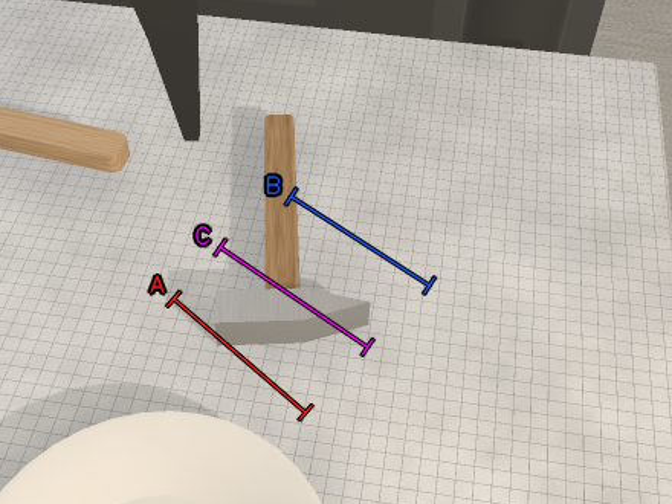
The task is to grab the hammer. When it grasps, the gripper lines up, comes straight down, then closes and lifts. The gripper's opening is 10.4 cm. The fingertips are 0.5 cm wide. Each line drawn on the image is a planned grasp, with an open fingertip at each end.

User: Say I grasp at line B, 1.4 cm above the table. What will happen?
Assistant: A finger hits the hammer on the way in.
